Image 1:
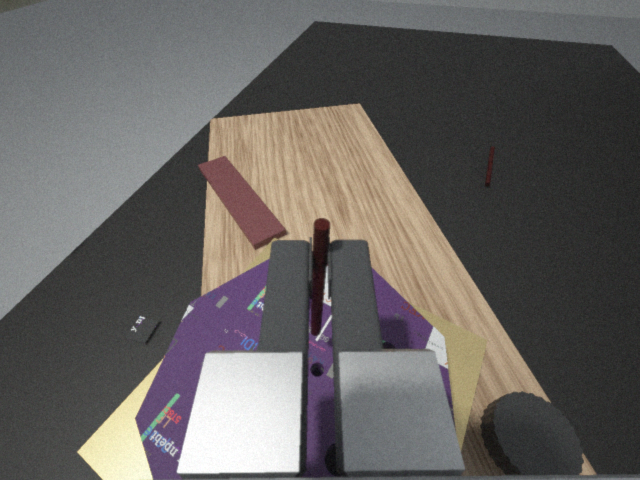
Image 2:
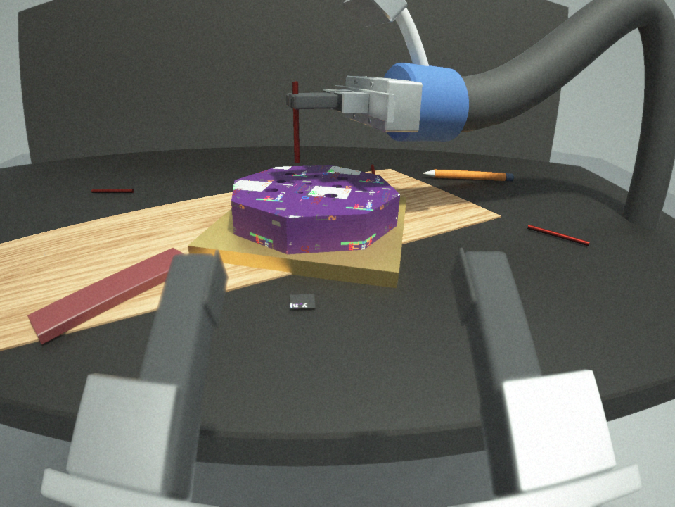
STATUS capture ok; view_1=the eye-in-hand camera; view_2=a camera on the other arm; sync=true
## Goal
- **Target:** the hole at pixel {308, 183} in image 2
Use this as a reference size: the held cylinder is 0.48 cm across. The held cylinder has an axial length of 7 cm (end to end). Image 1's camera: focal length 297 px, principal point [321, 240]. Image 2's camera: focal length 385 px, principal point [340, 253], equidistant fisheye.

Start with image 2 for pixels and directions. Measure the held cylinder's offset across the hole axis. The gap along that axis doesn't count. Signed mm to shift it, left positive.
-10.2 mm
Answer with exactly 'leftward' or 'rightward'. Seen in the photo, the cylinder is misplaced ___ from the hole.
leftward
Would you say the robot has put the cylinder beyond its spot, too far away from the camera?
No
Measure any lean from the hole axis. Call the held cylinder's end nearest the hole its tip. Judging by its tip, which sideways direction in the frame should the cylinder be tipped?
Left
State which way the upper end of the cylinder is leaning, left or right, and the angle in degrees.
Left, 2 degrees
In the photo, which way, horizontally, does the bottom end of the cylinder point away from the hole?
Right
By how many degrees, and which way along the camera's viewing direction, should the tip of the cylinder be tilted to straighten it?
2° away from the camera
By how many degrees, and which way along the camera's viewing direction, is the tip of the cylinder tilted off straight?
2° toward the camera
